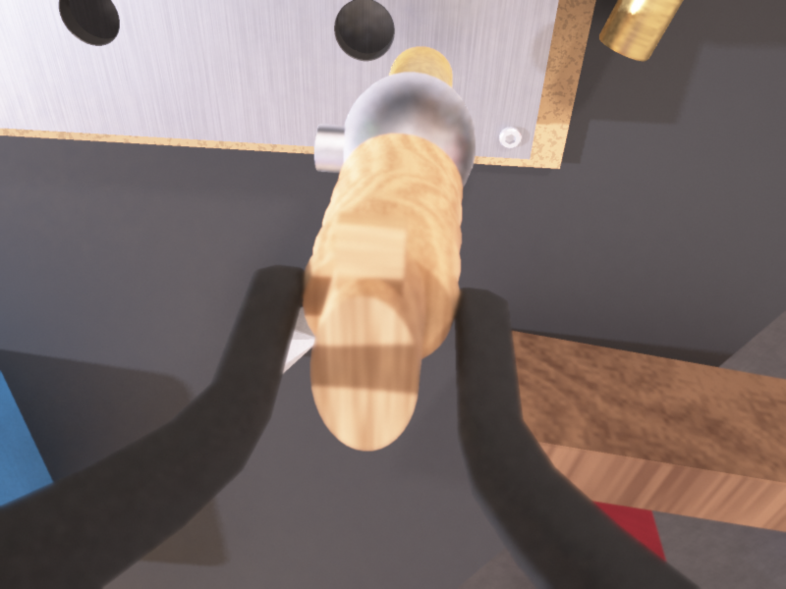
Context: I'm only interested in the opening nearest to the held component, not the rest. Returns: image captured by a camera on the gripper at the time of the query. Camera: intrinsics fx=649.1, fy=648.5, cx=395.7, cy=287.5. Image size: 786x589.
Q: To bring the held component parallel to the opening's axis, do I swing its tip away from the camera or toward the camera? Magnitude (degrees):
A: toward, 0.7 deg
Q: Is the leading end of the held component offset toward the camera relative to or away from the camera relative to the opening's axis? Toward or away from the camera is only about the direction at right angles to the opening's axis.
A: away
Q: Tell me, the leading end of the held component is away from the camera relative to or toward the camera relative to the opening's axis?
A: away
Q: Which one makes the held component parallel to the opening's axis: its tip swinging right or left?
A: left
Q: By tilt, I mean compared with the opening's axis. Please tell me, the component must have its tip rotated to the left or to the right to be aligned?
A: To the left.
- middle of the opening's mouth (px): [364, 30]
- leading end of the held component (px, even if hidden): [421, 77]
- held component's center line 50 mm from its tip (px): [397, 205]
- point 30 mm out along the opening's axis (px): [348, 82]
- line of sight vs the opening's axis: 17.5 deg
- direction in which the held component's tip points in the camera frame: [0.10, -0.60, 0.79]
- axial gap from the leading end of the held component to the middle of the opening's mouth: 17.2 mm
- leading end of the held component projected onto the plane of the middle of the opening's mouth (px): [423, 48]
